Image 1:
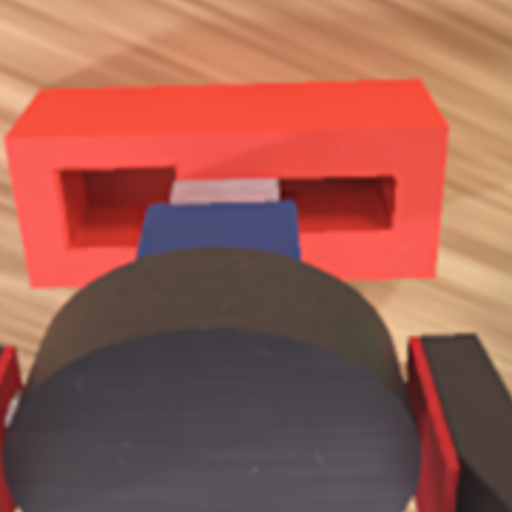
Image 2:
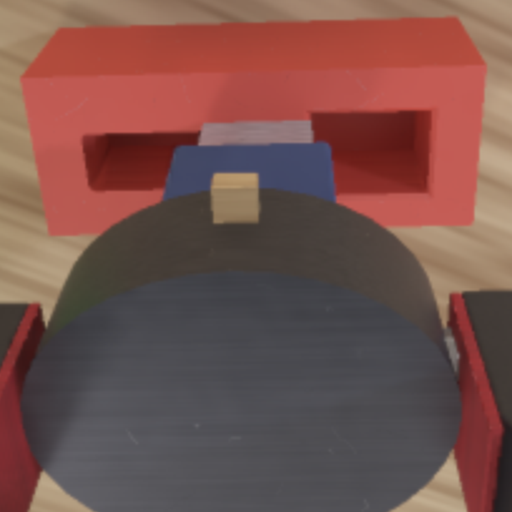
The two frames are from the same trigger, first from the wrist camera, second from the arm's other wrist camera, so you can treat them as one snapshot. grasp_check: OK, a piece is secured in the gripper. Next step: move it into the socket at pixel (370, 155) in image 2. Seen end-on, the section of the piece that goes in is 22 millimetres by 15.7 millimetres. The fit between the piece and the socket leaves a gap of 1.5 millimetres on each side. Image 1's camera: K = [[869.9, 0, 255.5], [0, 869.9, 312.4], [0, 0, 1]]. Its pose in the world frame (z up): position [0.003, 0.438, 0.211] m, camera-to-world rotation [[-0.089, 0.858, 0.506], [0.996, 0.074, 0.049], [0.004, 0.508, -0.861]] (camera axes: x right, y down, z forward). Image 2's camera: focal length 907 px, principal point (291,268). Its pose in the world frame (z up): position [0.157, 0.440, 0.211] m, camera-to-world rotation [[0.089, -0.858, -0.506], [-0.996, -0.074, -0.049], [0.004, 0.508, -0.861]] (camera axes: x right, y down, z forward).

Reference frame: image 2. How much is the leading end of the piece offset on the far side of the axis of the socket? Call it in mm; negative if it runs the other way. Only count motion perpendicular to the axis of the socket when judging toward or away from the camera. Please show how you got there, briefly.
Image 2: tip at (259,155), socket at (370,155)
Image 1: tip at (227,211), socket at (120,210)
Let g be the gap along the axis, d the offset away from image 2's camera, and s the offset to the right in image 2
s ≈ -23.2 mm
In image 2 it looks -4.9 mm out along the axis: 0.41 g + 0.9 d + 0.14 s = -4.9
In image 1 it looks -7.1 mm out along the axis: 0.43 g - 0.82 d + 0.38 s = -7.1
Solving: g = 0.3 mm, d = -2.0 mm
Answer: -2.0
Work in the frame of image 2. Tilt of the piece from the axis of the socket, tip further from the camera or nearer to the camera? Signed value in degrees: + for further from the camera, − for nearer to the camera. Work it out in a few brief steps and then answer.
Tip at (259,155)
50 mm back along its center line: (250,279)
If it were straight, that would be at (250,279)
The difference has a component of 0.0 px nearer to the camera
At about 5.31 px/mm, that's 0.0 / 5.31 = 0.0 mm
Its back end leans asin(0.0 / 50) = 0° that way
Answer: 0
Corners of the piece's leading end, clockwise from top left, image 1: (177,181), (274,178), (275,241), (182,243)
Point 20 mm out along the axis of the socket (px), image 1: (107,251)
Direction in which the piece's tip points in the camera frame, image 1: [0.00, -0.51, 0.86]
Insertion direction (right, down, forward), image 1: [0.00, -0.51, 0.86]
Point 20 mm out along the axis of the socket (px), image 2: (378,198)
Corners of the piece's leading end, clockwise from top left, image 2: (206,123), (308,120), (309,186), (211,188)
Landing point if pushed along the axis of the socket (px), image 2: (259,155)
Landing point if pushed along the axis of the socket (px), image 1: (227,211)
